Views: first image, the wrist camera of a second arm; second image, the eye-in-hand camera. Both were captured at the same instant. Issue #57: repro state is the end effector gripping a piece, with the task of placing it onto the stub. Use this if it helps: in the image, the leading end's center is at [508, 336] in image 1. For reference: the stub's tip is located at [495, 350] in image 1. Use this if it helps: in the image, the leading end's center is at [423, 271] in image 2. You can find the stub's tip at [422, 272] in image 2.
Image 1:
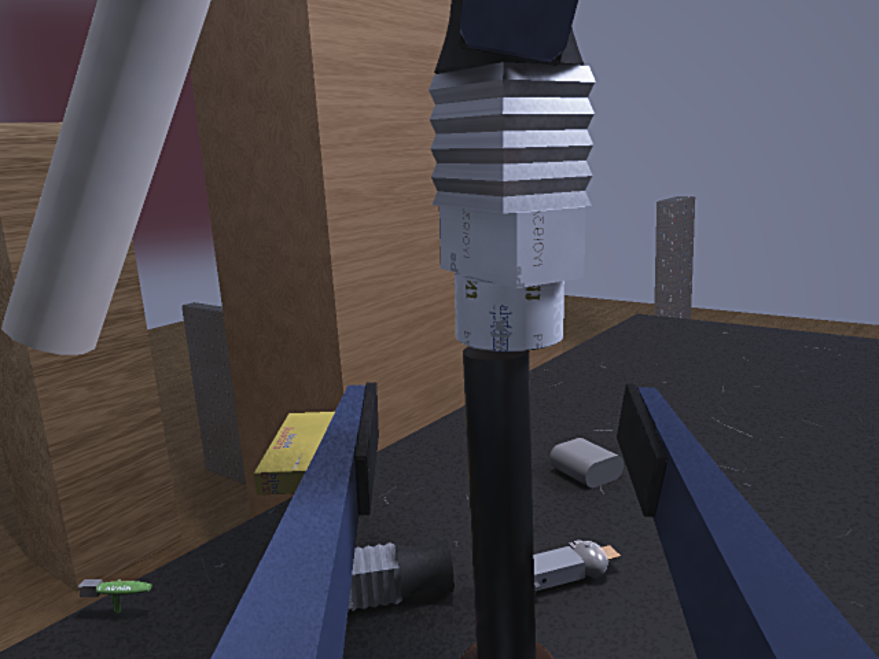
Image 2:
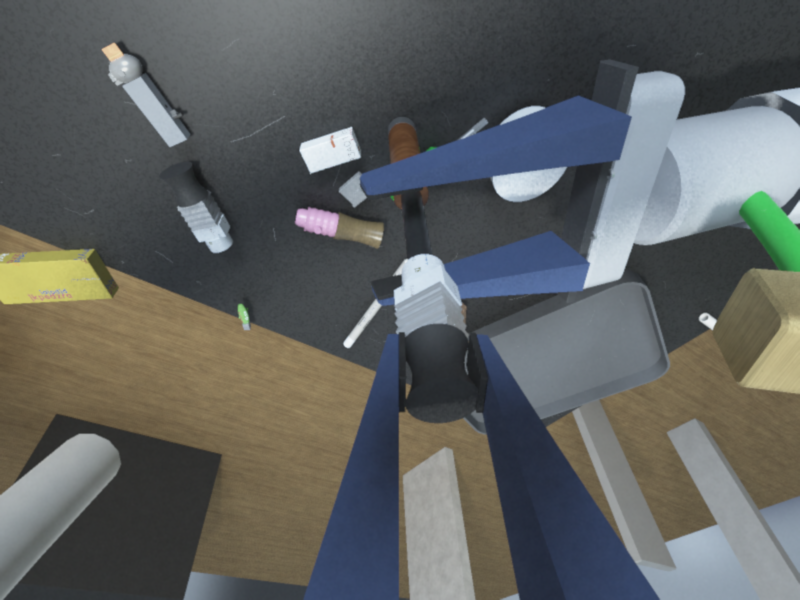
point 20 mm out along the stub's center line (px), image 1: [491, 235]
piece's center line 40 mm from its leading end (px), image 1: [508, 93]
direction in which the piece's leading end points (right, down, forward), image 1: [0.03, 0.97, 0.25]
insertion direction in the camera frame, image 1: [0.05, 0.97, 0.25]
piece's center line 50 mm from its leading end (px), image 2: [436, 361]
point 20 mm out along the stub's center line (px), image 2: [426, 304]
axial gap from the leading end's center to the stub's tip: 2 mm
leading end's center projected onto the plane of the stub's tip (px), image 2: [422, 268]
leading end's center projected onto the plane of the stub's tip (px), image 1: [509, 350]
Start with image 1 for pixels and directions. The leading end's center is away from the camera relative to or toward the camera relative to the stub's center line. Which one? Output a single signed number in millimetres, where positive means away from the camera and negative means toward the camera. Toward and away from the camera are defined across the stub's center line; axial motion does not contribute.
0
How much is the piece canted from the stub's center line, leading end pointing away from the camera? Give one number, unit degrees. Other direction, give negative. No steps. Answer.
0
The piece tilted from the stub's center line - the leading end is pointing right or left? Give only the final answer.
left
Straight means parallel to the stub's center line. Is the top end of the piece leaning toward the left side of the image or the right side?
Right side
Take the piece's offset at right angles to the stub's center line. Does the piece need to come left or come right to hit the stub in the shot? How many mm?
Left, 2 mm
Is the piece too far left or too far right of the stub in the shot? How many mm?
Right, 2 mm
